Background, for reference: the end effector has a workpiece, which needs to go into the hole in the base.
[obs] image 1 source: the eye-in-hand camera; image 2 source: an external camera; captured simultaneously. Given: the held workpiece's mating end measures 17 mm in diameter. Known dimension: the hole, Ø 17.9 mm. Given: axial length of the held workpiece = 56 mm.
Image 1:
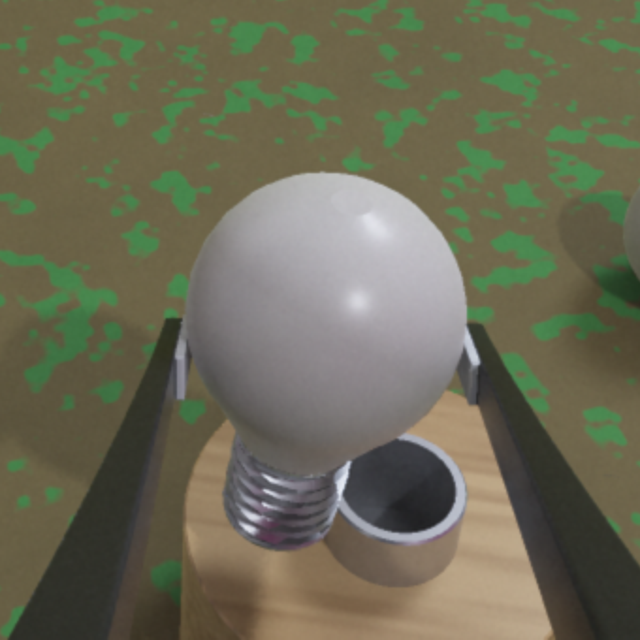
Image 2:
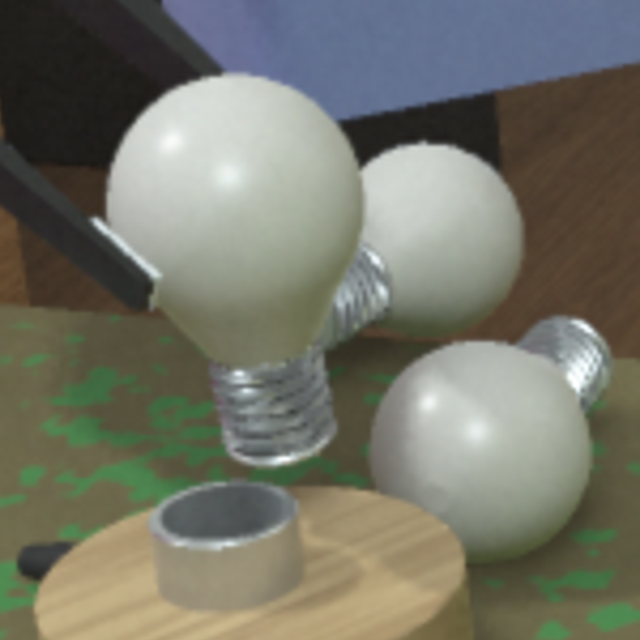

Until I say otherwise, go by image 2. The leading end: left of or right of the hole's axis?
right

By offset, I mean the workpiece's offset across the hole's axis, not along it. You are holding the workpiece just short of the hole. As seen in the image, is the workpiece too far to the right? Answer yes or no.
Yes

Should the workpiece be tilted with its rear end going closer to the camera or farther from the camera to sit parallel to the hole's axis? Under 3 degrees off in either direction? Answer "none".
farther

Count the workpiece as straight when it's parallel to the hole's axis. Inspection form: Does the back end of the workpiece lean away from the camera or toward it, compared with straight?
The back end leans 5° toward the camera.

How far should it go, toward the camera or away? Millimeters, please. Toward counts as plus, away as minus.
+17.1 mm

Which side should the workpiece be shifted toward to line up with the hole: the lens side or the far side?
the lens side

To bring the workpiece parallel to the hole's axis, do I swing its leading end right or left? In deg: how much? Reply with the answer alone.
left, 3 degrees

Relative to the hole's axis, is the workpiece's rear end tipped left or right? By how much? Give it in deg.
left, 3 degrees
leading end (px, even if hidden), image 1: (278, 507)
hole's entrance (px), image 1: (397, 484)
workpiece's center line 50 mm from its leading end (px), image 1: (342, 242)
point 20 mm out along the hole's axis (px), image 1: (414, 393)
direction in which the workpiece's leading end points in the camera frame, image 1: [-0.15, 0.82, 0.55]
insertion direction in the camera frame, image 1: [-0.05, 0.81, 0.58]
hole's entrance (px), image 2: (222, 512)
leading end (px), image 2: (281, 439)
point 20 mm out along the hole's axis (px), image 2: (205, 383)
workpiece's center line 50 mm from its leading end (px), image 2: (221, 129)
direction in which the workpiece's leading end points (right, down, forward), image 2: [0.13, 0.84, 0.53]
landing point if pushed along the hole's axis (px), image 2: (283, 454)
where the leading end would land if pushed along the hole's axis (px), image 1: (276, 517)

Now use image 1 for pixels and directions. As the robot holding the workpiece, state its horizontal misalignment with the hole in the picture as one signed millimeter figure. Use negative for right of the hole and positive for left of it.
+17.1 mm

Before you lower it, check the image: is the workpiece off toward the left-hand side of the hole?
Yes
